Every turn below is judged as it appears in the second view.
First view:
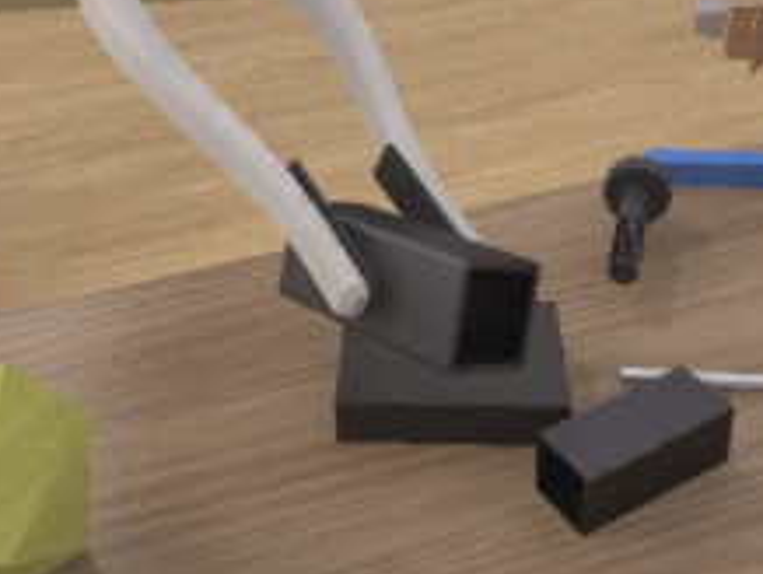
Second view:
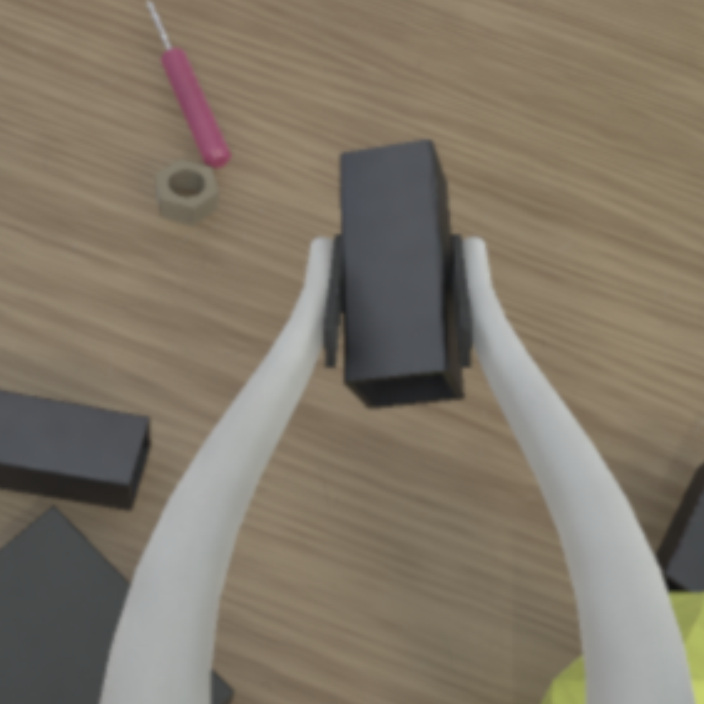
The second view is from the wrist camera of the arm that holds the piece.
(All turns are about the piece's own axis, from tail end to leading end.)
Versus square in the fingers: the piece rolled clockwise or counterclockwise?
counterclockwise
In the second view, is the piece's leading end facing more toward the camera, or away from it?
away
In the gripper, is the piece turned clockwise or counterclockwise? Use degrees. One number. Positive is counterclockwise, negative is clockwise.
13
